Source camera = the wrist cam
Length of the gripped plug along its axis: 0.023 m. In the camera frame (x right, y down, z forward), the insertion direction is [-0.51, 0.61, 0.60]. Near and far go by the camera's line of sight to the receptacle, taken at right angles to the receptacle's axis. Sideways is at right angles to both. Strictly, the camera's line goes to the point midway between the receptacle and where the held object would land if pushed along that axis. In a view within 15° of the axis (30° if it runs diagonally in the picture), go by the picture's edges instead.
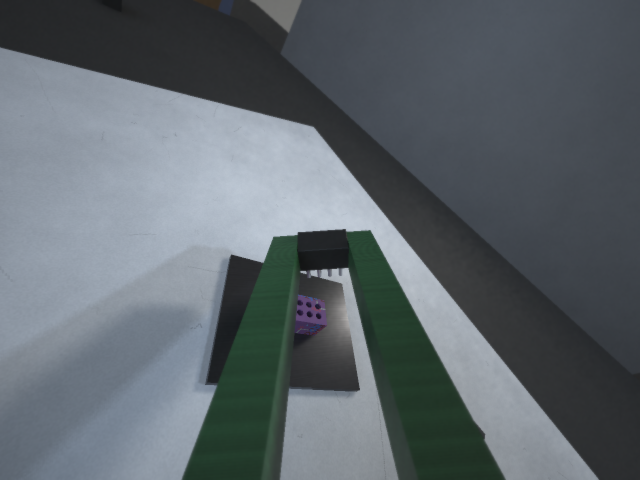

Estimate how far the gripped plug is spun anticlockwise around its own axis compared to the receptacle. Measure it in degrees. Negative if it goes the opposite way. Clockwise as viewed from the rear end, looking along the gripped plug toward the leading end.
-2

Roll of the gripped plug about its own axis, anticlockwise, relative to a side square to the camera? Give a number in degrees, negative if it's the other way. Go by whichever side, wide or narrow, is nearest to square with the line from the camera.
0

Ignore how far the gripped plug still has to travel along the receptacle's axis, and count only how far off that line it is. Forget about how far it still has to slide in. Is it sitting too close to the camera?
No

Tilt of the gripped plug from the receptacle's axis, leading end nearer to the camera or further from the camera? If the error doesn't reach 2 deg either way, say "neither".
further
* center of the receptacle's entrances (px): [304, 308]
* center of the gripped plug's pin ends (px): [324, 271]
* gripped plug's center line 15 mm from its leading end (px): [323, 251]
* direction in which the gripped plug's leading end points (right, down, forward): [0.05, 0.67, 0.74]
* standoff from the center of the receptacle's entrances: 13.9 mm
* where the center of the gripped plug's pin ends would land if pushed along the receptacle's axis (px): [310, 285]
